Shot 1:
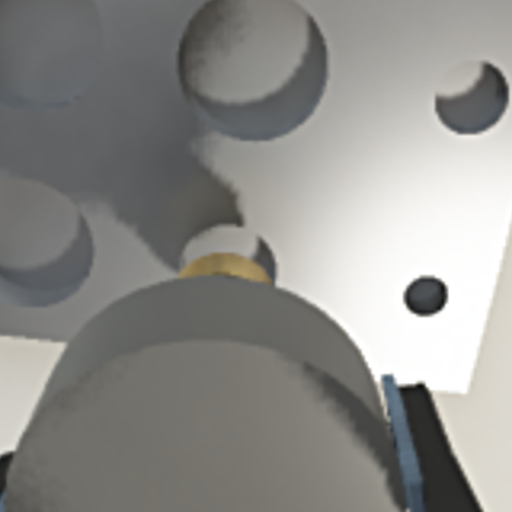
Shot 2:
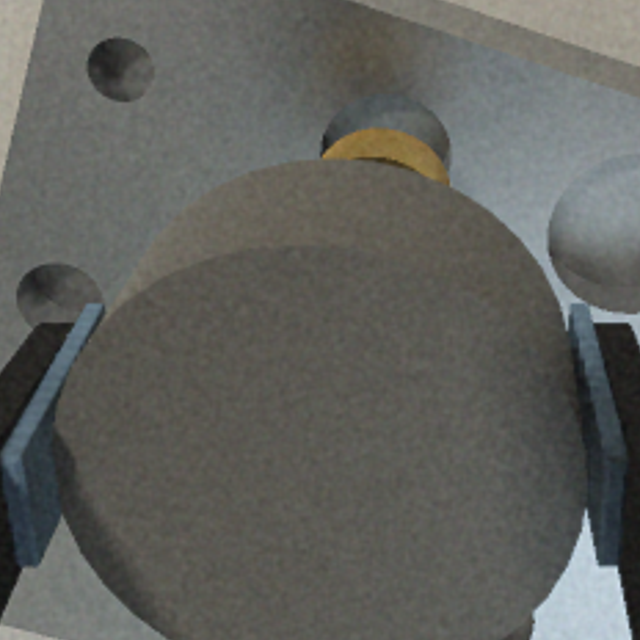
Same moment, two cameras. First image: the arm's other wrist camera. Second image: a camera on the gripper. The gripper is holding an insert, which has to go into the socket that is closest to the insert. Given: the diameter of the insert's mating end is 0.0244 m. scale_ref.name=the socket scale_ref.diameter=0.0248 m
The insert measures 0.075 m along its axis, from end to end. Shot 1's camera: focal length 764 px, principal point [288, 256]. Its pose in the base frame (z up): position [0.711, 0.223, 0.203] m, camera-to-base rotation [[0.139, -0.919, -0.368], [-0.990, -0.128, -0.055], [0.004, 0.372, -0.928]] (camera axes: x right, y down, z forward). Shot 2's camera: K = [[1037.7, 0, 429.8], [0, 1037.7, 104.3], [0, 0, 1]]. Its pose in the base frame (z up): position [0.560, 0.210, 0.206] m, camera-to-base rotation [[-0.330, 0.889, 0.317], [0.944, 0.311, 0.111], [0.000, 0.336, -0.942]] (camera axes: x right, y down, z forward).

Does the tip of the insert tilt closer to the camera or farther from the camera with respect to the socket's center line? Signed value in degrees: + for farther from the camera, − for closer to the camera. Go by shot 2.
-0.3

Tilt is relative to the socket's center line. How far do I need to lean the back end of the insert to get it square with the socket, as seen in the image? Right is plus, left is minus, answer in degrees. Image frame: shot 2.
2.6°

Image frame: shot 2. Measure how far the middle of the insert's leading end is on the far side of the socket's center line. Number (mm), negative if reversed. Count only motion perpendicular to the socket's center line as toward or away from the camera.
-0.1
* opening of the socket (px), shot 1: [228, 271]
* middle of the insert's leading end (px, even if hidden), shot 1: [223, 298]
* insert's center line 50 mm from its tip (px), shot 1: [215, 418]
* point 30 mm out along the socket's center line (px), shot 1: [218, 325]
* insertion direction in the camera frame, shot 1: [0.00, -0.37, 0.93]
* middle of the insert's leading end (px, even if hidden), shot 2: [381, 190]
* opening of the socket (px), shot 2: [386, 155]
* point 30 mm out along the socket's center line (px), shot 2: [378, 226]
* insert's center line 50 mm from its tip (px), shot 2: [346, 351]
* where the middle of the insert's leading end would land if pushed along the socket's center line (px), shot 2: [385, 155]
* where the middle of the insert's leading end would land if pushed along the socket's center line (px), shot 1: [228, 271]
